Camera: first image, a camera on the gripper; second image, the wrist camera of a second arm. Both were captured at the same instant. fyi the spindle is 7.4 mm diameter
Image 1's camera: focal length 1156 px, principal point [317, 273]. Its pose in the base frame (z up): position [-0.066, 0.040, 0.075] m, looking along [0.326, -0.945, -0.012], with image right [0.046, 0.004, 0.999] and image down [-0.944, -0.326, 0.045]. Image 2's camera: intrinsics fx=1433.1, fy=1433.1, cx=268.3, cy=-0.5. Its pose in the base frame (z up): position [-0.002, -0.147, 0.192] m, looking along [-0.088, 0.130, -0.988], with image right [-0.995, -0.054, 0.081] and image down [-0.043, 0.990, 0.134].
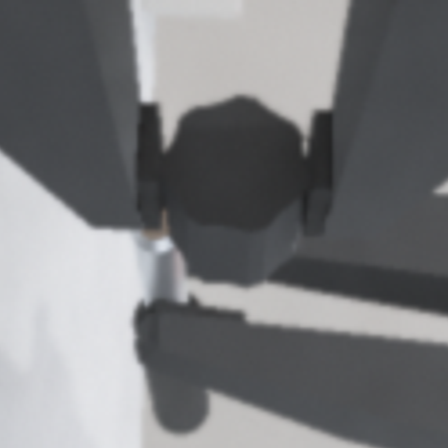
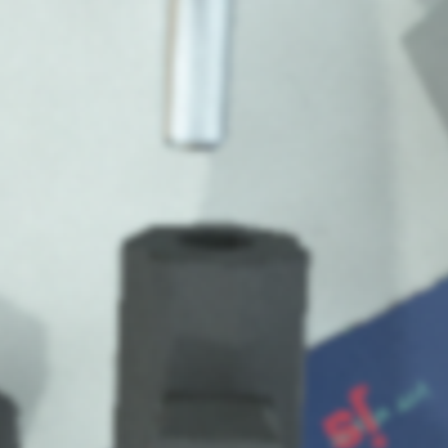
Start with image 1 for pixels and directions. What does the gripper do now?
Move the held knob 10.7 mm to the left and 3.7 mm further from the camera. Then slide it straight on.
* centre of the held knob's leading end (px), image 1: [233, 228]
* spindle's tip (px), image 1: [155, 224]
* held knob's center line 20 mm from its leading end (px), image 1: [236, 167]
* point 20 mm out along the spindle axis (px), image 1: [147, 166]
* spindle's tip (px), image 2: [191, 148]
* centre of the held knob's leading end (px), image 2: [216, 240]
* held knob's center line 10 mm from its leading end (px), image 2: [211, 346]
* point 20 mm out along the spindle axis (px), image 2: [182, 343]
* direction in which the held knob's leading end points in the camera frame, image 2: [0.05, -1.00, -0.05]
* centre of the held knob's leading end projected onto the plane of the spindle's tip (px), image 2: [219, 168]
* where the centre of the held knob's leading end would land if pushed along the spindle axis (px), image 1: [233, 245]
